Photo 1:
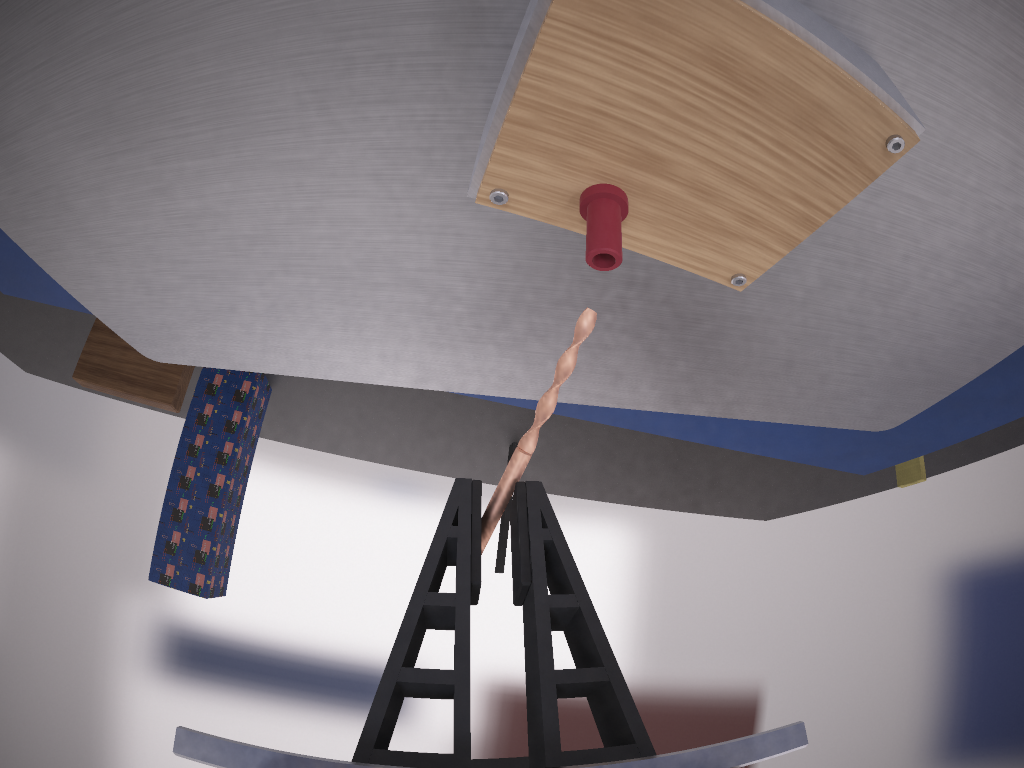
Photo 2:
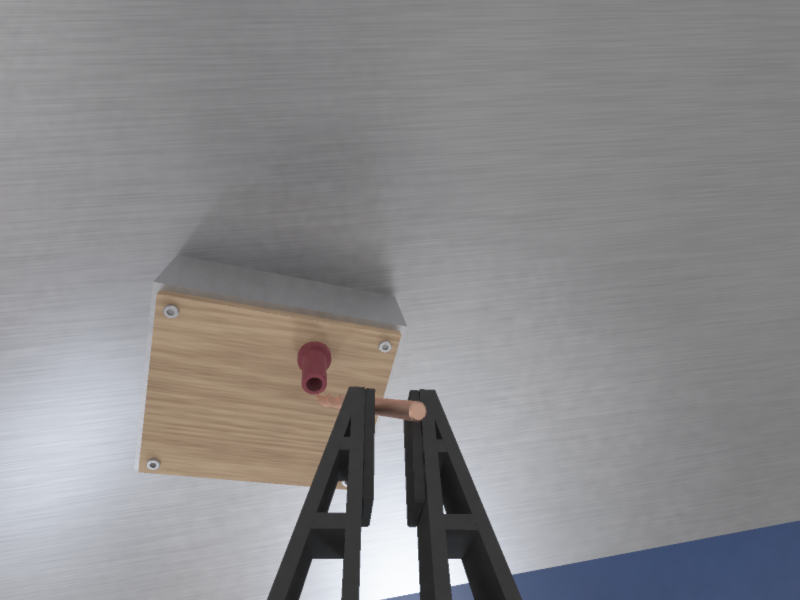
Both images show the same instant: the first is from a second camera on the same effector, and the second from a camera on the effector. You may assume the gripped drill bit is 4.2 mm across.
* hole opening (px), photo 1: [603, 260]
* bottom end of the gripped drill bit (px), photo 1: [592, 310]
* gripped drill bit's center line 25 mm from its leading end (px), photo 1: [545, 408]
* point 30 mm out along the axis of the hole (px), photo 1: [601, 372]
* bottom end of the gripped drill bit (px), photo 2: [320, 399]
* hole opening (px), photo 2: [314, 384]
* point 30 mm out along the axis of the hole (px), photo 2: [314, 438]
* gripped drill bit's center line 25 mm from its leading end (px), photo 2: [348, 402]
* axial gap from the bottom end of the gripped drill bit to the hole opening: 13.3 mm
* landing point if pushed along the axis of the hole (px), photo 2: [320, 378]
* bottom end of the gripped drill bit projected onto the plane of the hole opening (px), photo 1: [593, 265]
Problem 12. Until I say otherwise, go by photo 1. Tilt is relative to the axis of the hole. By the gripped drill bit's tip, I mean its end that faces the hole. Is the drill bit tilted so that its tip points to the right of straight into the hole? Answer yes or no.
yes
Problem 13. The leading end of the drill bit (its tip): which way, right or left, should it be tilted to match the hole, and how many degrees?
Left, 23°
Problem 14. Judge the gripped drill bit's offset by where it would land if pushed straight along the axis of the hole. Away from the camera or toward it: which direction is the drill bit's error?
Away from the camera.
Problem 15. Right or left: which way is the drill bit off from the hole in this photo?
It's off to the left.
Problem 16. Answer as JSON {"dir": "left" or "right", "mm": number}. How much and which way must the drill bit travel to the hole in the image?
{"dir": "right", "mm": 2.6}
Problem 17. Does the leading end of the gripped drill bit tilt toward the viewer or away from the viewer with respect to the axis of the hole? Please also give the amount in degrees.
26° toward
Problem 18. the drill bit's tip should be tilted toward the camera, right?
no
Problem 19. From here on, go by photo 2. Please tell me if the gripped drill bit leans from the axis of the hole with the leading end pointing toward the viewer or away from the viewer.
away
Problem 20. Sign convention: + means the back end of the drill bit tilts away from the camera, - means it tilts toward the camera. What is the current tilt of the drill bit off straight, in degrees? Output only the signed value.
-30
